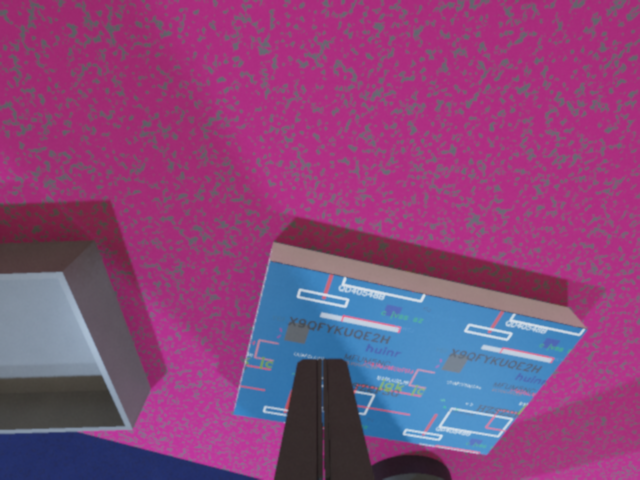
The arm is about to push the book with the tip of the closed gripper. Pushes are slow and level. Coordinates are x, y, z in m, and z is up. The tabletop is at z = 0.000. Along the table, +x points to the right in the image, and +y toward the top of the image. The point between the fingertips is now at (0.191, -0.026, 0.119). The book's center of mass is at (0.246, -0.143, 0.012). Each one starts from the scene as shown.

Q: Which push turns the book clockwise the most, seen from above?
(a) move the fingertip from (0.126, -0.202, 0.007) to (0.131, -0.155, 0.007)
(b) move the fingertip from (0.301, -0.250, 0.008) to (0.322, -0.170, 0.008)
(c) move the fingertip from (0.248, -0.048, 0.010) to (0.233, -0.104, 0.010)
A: (a)
